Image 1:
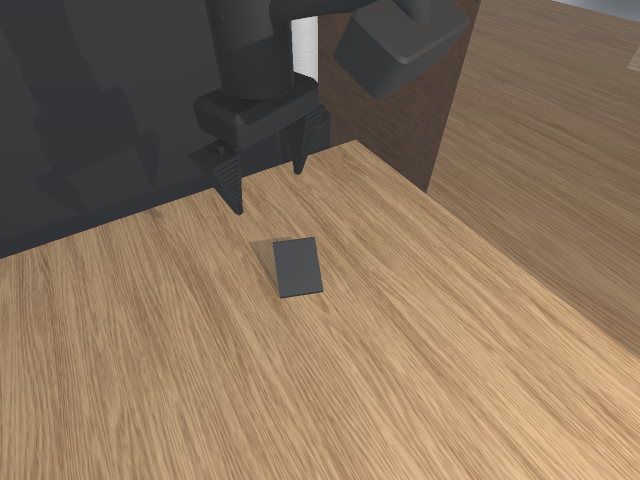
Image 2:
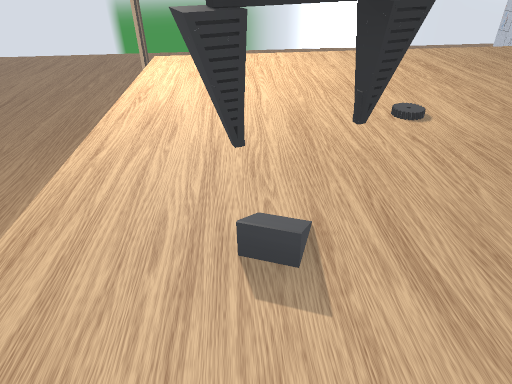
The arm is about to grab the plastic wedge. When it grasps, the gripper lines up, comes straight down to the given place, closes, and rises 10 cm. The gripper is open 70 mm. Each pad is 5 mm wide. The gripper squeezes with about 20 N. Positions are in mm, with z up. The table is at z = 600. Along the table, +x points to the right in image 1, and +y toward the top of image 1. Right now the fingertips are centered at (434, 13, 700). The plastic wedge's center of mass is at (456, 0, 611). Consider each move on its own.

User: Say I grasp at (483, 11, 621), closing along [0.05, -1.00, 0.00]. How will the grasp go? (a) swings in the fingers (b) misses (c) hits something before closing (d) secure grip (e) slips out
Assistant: b

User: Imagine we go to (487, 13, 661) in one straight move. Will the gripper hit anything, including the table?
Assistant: No

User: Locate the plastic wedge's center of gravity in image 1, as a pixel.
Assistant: (296, 264)
